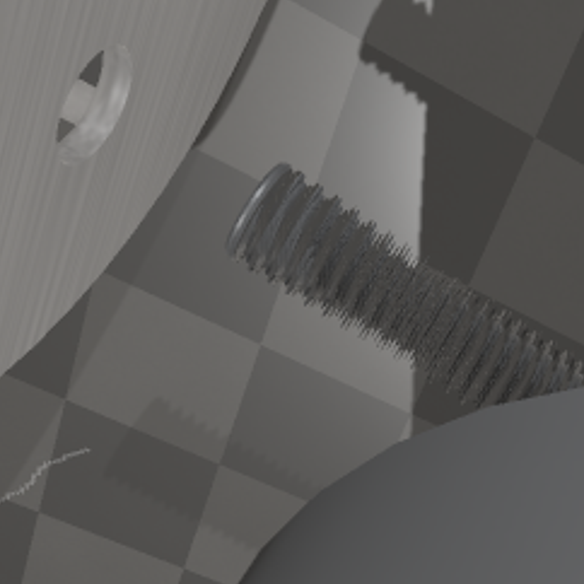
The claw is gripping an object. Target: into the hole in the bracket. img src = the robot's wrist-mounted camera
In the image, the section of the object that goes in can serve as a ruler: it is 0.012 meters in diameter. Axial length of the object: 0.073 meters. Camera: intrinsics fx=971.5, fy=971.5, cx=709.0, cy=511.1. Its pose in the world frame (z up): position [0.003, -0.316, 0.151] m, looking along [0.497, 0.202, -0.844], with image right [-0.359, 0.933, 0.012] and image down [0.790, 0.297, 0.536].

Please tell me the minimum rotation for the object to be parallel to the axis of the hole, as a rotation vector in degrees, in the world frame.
[0, 0, 5]
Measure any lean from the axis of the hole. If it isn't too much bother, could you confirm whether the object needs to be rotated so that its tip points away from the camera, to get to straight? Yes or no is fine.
Yes
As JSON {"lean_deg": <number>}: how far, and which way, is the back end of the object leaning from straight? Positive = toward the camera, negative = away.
{"lean_deg": -2.6}
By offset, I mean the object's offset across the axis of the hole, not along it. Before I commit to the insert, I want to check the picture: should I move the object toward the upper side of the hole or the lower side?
Move it toward the upper side in the picture.
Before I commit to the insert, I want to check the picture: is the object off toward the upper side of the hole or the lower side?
It's off toward the lower side in the picture.
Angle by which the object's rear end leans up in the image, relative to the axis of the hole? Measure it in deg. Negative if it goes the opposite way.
-4.5
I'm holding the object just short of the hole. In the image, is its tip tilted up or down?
Up
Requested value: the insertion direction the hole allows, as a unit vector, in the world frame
[-0.20, -0.98, 0.00]
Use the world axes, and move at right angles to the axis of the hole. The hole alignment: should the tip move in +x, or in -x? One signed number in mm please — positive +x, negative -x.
-1
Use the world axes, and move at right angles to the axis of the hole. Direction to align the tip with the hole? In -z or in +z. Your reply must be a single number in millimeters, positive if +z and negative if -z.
-1
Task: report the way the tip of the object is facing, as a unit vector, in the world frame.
[-0.29, -0.96, 0.01]
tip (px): x=254, y=208
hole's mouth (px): x=95, y=106
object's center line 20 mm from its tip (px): x=427, y=319
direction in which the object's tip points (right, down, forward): [-0.79, -0.51, -0.34]
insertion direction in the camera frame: [-0.84, -0.45, -0.30]
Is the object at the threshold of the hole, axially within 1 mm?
no
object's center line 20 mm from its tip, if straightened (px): x=434, y=307
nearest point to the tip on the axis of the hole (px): x=260, y=197
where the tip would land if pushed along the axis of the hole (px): x=88, y=116
